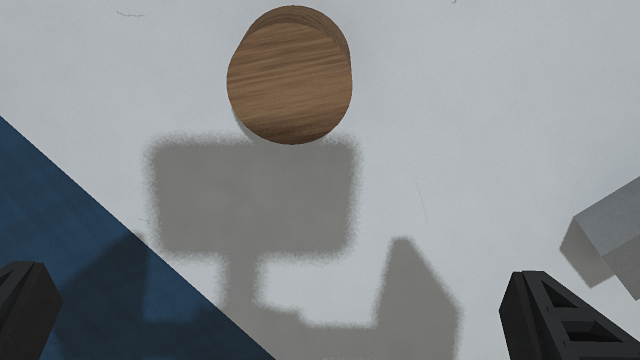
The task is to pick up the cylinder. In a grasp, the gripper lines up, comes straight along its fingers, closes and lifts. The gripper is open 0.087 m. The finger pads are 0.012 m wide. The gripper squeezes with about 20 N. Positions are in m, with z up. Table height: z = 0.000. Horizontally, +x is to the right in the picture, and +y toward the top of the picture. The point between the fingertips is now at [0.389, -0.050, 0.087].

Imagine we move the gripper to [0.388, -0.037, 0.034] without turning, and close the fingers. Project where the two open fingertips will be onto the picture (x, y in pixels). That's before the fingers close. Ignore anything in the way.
[124, 120] and [453, 125]

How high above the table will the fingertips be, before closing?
0.034 m

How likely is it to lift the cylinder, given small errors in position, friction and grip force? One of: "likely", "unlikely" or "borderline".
unlikely
